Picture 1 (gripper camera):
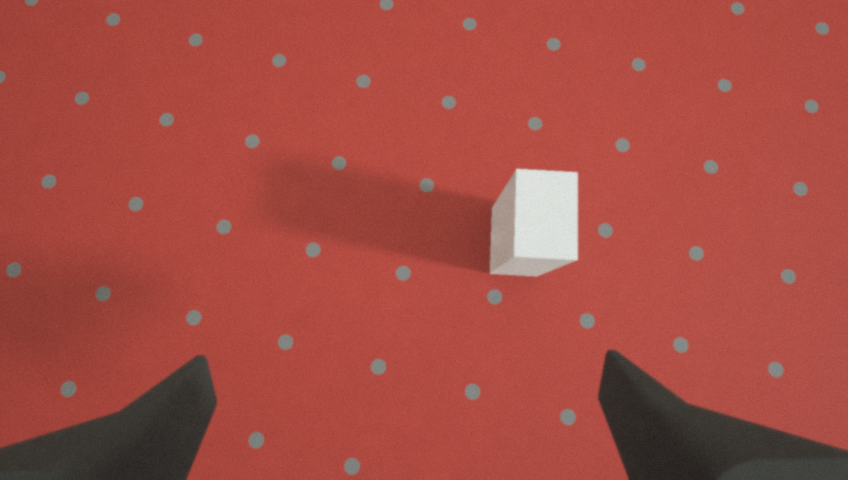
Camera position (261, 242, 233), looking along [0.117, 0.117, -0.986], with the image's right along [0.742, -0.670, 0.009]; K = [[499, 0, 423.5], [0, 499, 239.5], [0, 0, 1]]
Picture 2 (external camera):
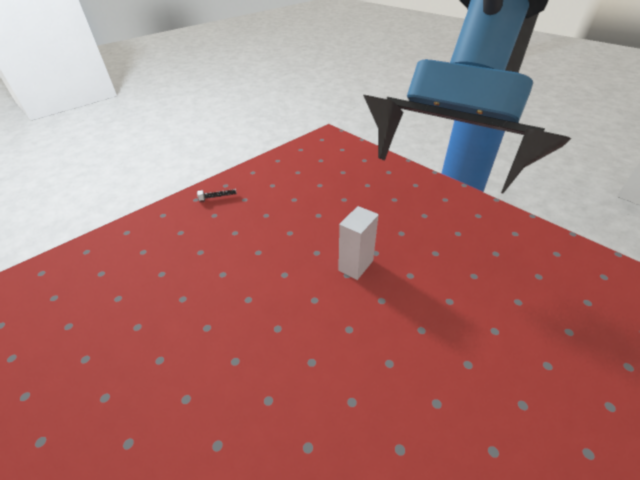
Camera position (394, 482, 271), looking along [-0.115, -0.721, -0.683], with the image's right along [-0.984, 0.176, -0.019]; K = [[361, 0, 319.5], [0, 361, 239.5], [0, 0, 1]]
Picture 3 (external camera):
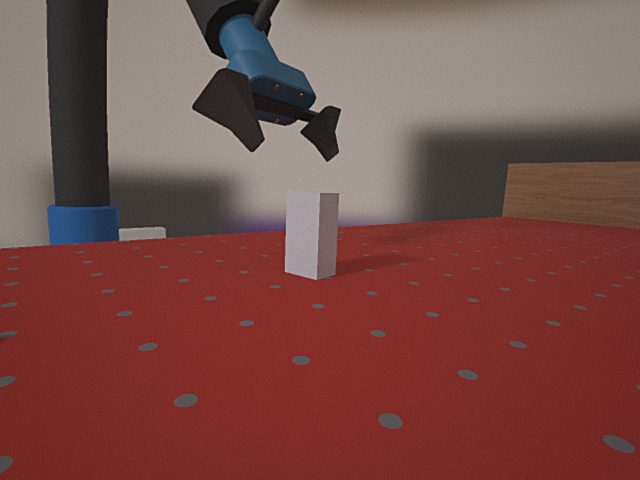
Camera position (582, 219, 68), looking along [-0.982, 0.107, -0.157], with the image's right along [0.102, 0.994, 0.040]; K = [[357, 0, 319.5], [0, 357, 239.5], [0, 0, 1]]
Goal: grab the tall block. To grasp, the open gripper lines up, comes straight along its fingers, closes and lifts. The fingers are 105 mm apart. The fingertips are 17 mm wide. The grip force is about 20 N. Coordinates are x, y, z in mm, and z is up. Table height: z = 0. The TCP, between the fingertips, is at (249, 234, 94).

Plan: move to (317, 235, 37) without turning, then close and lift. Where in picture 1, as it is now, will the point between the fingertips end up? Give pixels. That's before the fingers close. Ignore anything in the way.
(536, 241)

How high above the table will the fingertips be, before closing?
37 mm

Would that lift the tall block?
Yes.

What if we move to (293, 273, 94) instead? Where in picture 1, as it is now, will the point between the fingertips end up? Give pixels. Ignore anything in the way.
(431, 167)
